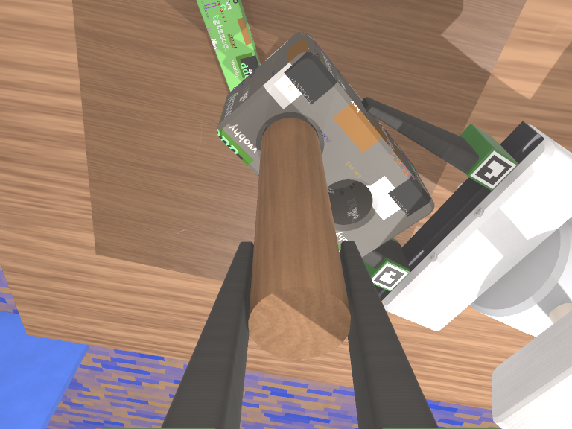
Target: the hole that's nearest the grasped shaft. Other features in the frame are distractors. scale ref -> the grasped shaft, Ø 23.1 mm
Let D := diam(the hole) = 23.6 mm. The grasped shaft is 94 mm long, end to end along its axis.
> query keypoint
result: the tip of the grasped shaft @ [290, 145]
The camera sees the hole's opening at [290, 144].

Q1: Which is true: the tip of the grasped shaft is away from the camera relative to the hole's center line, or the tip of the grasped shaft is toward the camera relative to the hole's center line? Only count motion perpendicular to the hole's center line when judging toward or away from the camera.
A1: Toward
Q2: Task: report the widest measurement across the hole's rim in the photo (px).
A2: 58 px
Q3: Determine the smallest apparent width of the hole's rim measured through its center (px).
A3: 53 px
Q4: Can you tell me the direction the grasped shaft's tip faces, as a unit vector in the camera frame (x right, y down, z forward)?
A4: [-0.02, -0.54, 0.84]
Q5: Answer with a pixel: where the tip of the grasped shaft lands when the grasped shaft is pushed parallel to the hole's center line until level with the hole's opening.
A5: [290, 142]
